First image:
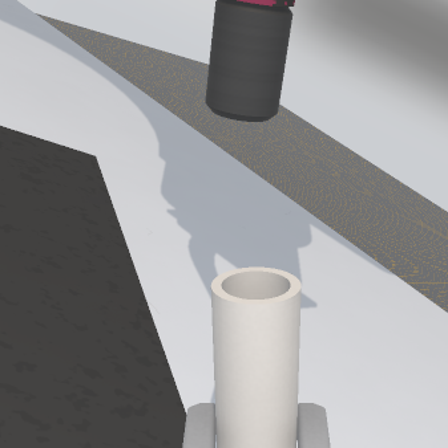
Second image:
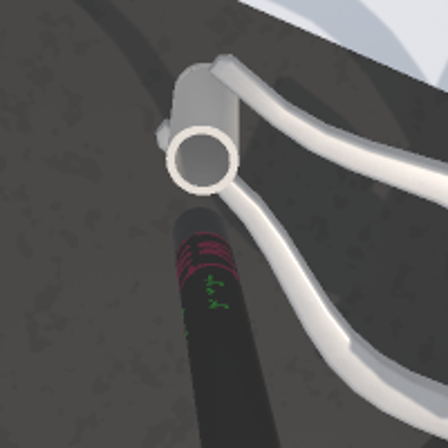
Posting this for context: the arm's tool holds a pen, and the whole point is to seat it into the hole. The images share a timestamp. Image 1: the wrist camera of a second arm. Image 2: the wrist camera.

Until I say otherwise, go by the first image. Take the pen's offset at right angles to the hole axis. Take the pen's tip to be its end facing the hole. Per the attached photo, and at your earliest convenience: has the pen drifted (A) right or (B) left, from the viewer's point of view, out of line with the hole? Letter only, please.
B
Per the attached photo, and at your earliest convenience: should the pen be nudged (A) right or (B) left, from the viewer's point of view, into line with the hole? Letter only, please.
A
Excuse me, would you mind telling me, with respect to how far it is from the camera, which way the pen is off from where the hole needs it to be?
Too near the camera
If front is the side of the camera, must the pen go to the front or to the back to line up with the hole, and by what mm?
To the back, 1.8 mm.
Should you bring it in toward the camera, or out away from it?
Out away from it
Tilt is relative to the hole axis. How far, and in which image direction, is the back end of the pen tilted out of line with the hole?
8° to the right
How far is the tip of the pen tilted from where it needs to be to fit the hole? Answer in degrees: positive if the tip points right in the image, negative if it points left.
-8°
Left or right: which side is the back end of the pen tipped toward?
Right
